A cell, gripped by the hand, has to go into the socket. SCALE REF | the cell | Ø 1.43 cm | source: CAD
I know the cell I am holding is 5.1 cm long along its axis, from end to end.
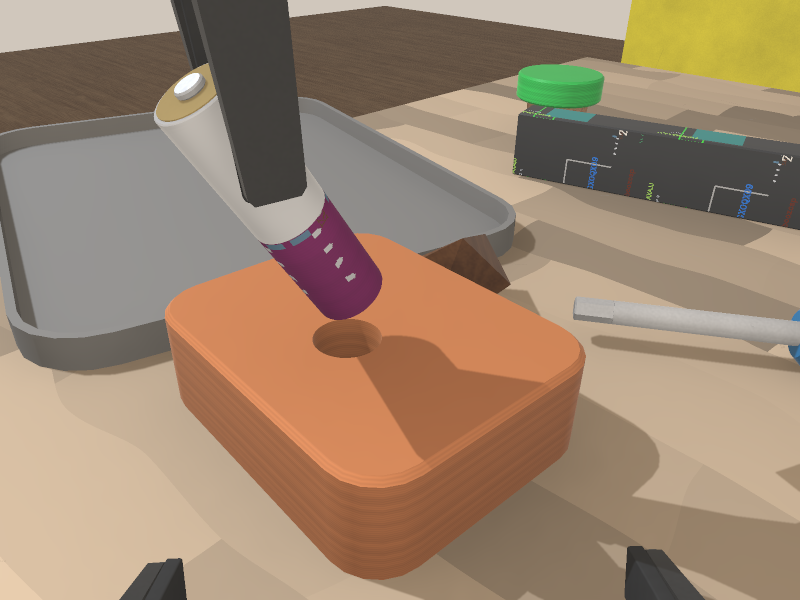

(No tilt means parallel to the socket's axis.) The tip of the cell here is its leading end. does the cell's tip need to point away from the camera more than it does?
no

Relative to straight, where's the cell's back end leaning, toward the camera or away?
It's leaning toward the camera.

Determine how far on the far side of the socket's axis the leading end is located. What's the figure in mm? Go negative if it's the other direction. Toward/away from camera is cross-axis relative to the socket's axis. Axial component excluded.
-2.7

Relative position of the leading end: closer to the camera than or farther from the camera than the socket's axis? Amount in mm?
Closer, 2.7 mm

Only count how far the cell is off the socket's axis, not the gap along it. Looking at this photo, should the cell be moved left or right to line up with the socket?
It should be moved left.

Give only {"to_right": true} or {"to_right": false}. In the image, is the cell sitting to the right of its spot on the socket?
{"to_right": true}

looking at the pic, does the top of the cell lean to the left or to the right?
left

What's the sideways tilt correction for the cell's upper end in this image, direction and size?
Right, 26°

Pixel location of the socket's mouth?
(347, 337)

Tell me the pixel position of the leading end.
(350, 291)

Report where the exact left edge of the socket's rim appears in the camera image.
(312, 338)

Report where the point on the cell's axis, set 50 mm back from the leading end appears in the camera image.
(192, 90)

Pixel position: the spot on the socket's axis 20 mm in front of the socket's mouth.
(344, 253)

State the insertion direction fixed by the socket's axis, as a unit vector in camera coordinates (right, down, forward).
[-0.01, 0.86, 0.51]

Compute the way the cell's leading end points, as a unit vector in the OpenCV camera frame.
[0.41, 0.58, 0.70]

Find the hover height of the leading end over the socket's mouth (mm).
12.8 mm

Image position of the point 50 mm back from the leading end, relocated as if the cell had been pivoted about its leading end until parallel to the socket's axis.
(342, 21)

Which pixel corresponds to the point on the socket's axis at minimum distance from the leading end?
(345, 284)

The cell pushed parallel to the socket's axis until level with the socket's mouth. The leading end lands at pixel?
(352, 344)
